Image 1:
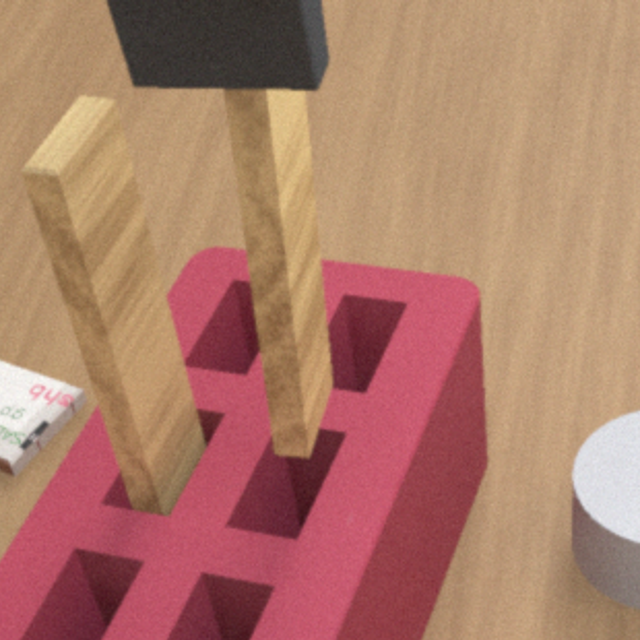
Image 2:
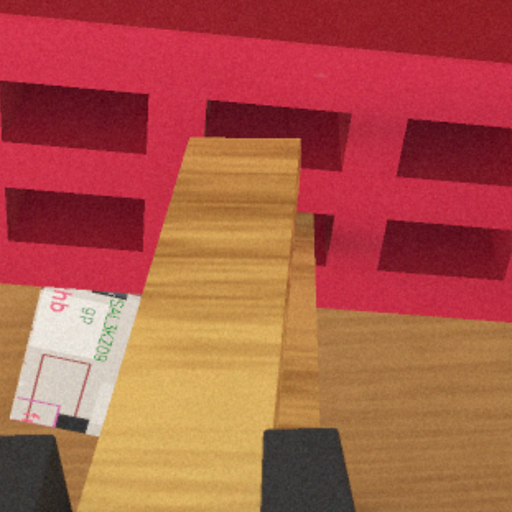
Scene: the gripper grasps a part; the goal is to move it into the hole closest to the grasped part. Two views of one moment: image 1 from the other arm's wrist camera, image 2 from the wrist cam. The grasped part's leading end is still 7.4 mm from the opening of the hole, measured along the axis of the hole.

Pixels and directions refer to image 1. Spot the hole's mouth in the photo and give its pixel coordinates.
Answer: (287, 478)
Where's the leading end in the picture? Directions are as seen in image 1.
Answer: (304, 421)
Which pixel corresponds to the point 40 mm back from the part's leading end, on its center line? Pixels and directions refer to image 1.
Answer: (273, 156)
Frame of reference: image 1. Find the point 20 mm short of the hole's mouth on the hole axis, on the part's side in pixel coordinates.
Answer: (265, 369)
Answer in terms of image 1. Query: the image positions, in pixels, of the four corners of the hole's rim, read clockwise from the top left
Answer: (278, 421), (347, 432), (297, 540), (224, 526)
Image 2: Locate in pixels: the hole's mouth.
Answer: (276, 136)
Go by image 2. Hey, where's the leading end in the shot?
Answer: (245, 150)
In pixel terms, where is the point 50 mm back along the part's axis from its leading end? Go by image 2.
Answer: (189, 447)
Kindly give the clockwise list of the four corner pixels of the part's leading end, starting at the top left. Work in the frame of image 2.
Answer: (193, 138), (297, 139), (297, 162), (195, 161)
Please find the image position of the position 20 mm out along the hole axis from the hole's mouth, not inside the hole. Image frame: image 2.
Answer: (273, 222)
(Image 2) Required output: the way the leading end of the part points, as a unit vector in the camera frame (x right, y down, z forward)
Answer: [0.04, -0.47, 0.88]
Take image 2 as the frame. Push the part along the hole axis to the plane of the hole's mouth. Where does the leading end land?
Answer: (248, 122)
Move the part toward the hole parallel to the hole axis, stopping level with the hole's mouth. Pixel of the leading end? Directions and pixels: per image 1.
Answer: (311, 459)
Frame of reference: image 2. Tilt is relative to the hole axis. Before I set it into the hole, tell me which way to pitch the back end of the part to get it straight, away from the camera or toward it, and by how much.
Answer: Away from the camera by 2°
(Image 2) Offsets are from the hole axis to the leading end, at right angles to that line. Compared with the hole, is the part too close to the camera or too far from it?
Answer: Too close
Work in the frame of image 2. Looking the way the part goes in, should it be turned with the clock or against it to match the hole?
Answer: With it
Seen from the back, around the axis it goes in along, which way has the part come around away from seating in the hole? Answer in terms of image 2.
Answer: Counterclockwise
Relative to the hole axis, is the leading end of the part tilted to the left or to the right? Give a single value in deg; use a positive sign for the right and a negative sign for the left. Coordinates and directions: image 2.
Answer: 3
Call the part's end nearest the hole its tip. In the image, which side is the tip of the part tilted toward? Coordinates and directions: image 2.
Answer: Right
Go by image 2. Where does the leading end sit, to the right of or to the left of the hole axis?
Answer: left
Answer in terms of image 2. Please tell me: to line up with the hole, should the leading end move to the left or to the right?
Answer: right
